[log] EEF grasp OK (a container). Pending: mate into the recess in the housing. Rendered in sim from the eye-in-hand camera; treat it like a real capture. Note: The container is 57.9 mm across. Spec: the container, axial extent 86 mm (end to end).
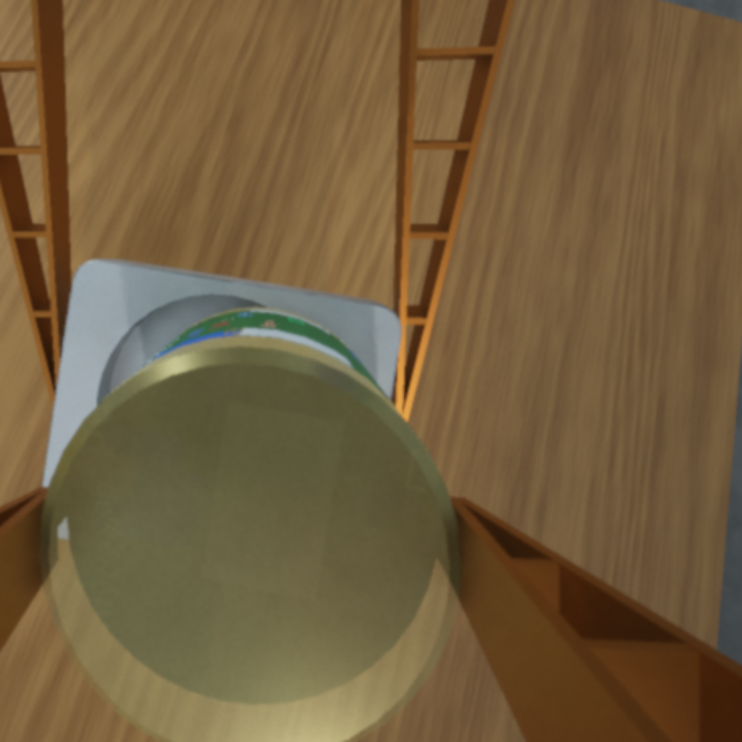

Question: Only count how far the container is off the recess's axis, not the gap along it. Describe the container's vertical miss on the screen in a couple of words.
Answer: Too far down
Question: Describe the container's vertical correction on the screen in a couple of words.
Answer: Move it up
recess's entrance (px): (213,414)
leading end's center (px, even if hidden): (257,426)
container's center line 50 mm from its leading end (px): (251,486)
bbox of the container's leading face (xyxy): [147, 314, 371, 537]
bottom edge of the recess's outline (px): (213,533)
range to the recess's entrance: 20.0 cm
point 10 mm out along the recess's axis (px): (210,422)
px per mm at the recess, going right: 4.1
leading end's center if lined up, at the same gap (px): (212,416)
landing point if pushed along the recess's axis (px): (258,423)
